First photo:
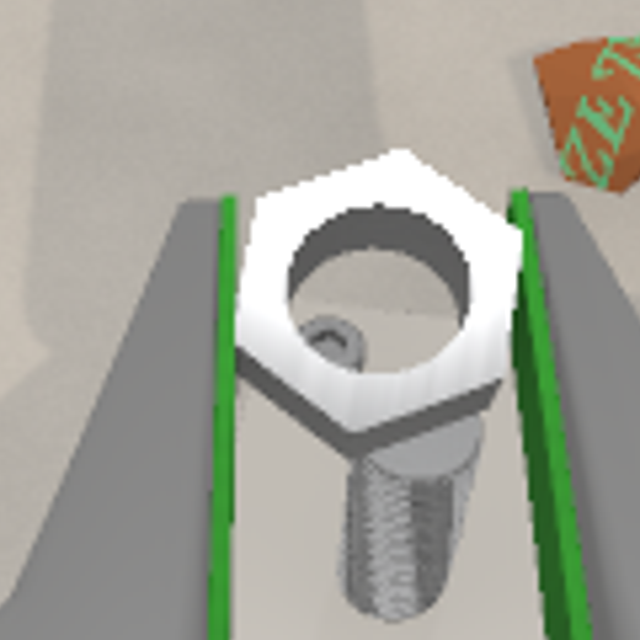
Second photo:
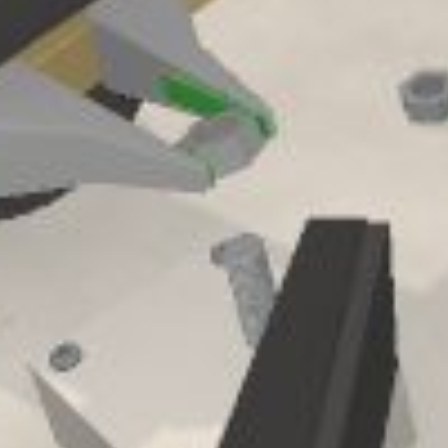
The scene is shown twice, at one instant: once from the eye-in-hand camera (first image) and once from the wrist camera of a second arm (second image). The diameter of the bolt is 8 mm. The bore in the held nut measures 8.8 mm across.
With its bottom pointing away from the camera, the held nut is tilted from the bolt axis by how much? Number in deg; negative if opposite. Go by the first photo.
16
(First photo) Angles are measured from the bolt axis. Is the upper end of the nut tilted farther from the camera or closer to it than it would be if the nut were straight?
closer
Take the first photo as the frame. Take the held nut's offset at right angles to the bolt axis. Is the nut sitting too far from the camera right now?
No
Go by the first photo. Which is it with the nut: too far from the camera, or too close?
Too close to the camera, 3.6 mm.
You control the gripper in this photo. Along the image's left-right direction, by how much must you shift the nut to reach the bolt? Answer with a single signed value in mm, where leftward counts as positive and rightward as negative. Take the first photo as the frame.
-3.3 mm
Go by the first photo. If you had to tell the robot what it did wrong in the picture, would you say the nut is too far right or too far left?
I'd say it's too far left.
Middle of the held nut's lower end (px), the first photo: (372, 327)
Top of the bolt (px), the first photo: (419, 427)
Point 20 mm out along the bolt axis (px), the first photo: (450, 242)
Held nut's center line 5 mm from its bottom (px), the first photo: (377, 298)
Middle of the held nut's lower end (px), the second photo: (228, 160)
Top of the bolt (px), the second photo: (242, 246)
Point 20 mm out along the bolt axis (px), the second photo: (221, 163)
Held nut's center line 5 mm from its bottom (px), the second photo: (218, 137)
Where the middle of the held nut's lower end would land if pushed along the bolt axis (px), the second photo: (246, 228)
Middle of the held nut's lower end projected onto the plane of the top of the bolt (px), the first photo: (356, 471)
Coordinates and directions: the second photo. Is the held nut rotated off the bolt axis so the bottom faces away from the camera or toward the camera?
Toward
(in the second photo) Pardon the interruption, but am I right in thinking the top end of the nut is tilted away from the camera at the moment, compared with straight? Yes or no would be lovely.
Yes
